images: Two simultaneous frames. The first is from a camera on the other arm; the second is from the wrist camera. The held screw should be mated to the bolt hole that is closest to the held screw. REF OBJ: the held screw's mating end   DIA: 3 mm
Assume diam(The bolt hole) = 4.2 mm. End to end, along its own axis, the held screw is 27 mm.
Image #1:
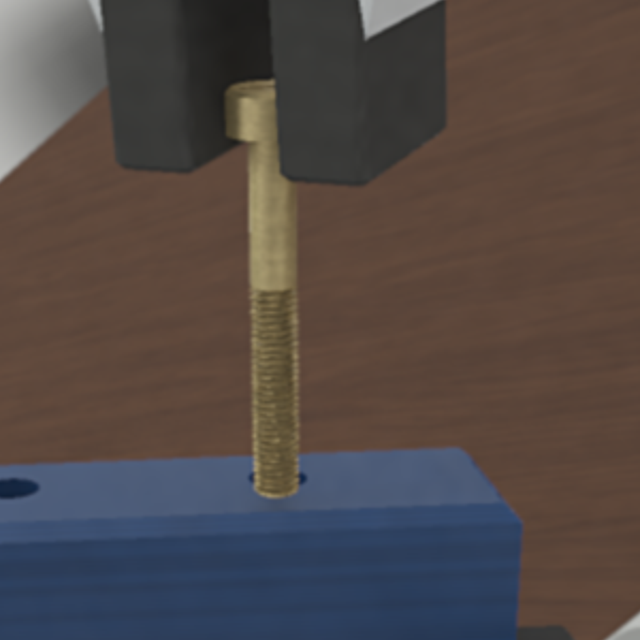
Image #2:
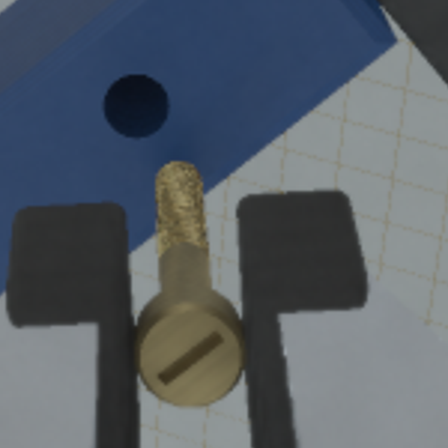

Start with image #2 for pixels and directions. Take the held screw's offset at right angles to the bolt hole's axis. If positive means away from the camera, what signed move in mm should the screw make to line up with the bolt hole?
-4.7 mm

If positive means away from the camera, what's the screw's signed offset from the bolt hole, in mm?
+4.7 mm

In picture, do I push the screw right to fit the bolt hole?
No

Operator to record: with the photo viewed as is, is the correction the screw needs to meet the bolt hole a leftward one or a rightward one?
Leftward

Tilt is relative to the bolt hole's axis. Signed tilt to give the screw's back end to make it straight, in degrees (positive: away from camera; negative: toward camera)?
-2°
